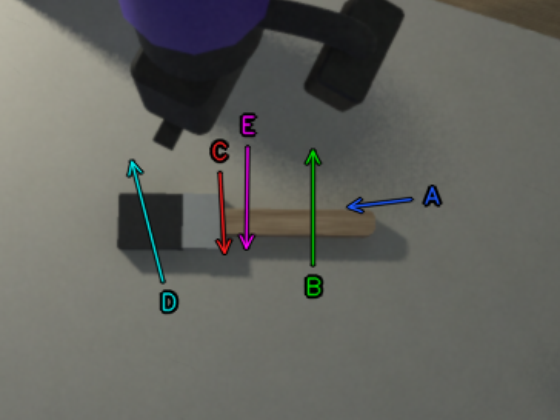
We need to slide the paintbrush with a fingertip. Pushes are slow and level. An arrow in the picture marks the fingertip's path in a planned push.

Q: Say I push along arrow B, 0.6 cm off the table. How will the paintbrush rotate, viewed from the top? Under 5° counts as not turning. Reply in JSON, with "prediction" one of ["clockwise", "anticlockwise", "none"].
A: {"prediction": "anticlockwise"}
